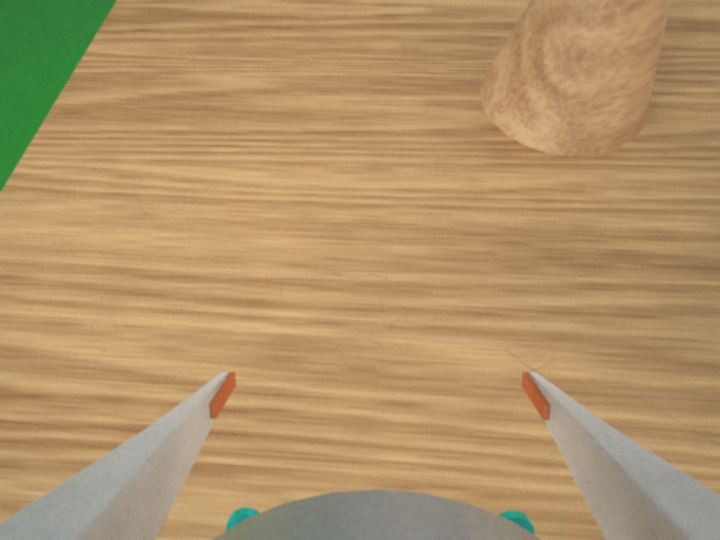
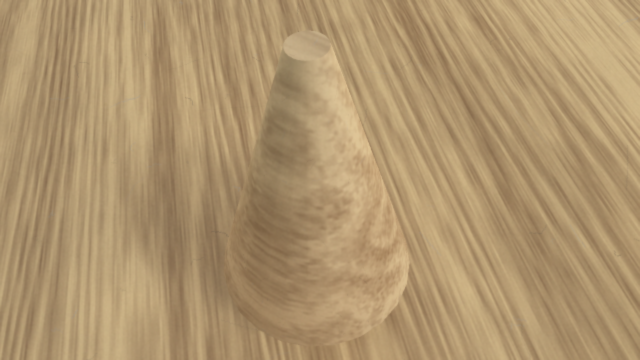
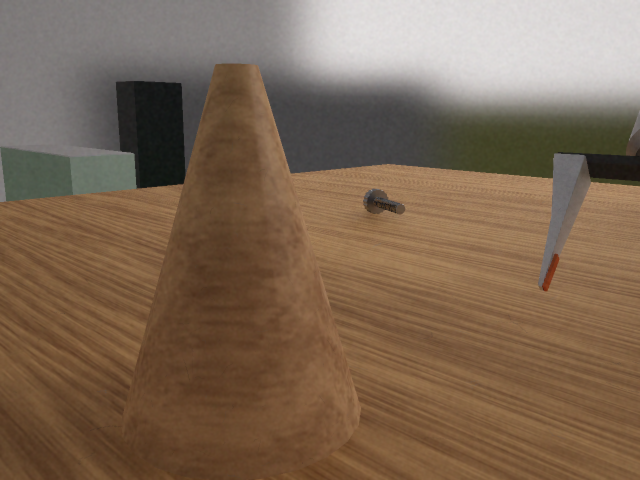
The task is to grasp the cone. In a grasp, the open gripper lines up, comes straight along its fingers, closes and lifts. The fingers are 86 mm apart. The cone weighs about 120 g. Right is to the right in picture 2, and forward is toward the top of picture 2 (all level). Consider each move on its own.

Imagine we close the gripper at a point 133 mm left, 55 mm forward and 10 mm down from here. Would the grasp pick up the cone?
No

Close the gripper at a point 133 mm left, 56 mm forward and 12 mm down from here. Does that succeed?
No.

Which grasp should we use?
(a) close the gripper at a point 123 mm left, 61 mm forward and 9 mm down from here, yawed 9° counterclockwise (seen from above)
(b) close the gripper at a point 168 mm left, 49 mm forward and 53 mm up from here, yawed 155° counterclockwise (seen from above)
(b)

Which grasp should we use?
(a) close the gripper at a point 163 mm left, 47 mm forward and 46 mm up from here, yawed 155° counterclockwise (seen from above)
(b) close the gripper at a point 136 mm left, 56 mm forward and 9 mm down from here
(a)

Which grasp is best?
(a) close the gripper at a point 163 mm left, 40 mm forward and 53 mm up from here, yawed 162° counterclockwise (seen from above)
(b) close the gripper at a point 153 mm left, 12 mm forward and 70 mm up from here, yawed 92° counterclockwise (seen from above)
(a)
